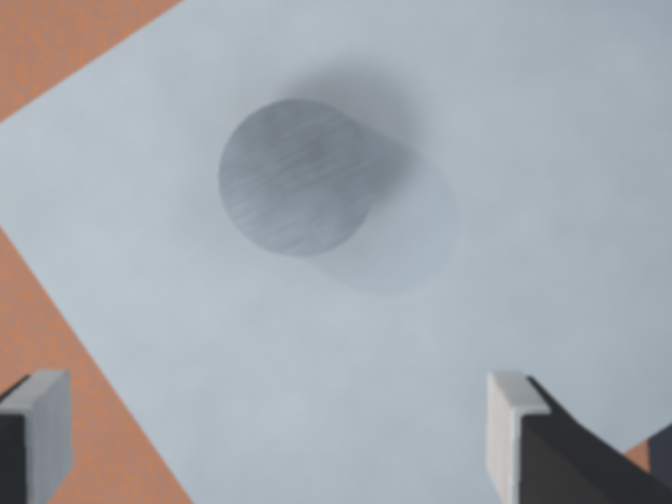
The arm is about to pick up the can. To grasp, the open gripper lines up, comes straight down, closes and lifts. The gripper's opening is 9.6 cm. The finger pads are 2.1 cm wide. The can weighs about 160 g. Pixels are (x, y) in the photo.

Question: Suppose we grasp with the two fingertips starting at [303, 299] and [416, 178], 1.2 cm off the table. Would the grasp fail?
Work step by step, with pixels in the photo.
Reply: Way in: clear.
The fingers overlap it by 2.3 cm from their tips.
They only catch its edge, so the first finger pushes it aside.
Answer: Yes
